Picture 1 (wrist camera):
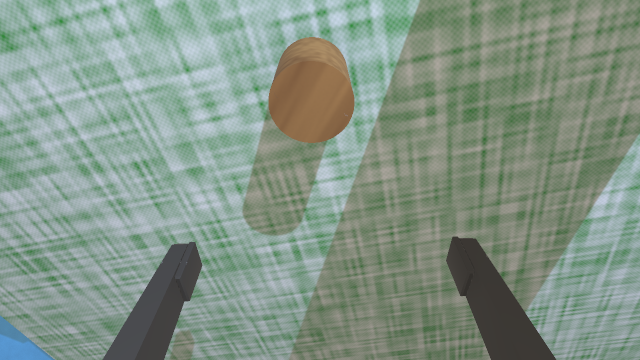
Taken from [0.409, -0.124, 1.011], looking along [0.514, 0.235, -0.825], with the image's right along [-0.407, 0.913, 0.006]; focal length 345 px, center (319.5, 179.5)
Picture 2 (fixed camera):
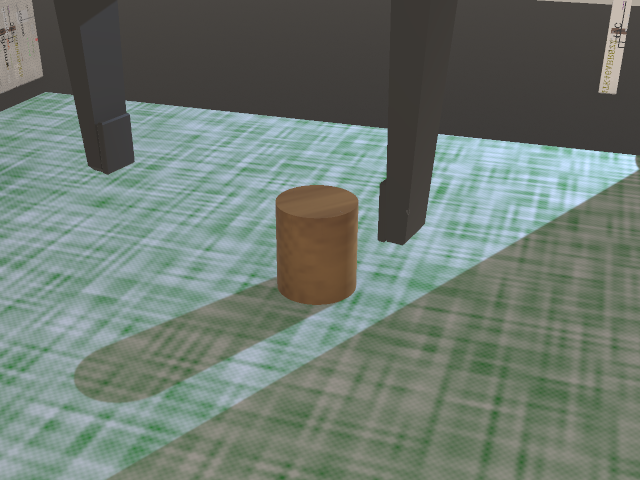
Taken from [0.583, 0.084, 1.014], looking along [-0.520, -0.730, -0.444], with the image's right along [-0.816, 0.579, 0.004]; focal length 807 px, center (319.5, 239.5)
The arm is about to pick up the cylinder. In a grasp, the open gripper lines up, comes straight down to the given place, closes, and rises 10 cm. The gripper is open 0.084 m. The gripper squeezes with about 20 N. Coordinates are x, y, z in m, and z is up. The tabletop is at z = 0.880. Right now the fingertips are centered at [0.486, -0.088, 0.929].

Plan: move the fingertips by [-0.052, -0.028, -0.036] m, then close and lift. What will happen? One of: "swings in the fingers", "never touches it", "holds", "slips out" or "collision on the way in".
slips out
